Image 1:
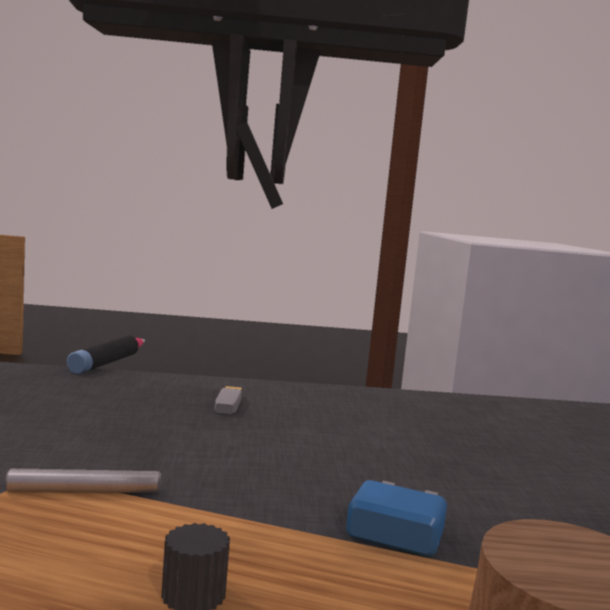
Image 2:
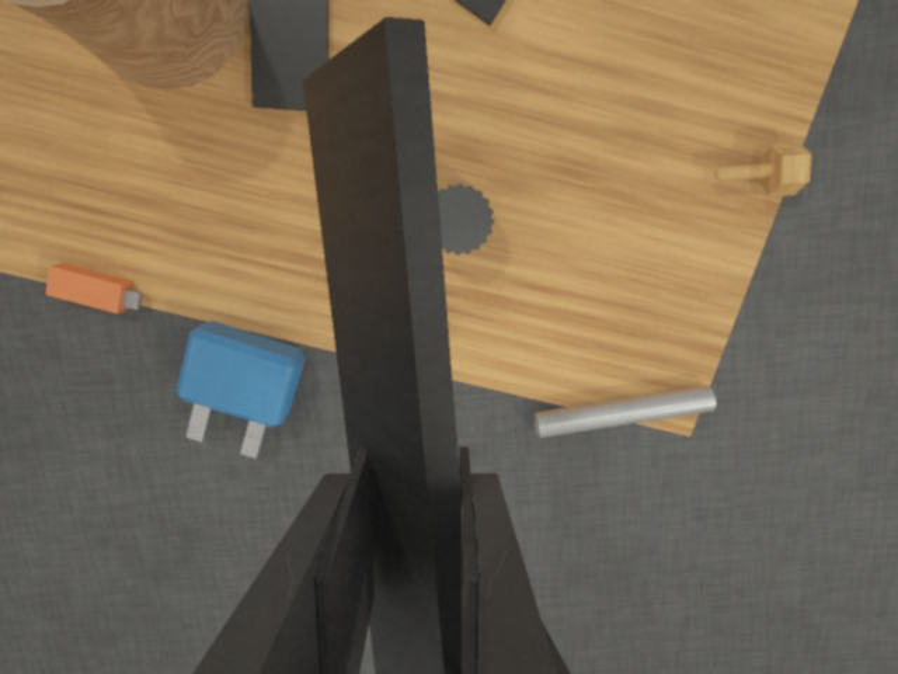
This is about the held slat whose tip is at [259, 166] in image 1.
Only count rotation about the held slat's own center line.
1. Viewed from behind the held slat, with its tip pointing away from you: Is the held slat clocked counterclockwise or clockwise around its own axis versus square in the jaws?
Clockwise

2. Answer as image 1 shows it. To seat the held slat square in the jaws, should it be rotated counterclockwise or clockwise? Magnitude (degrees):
Clockwise, 29 degrees
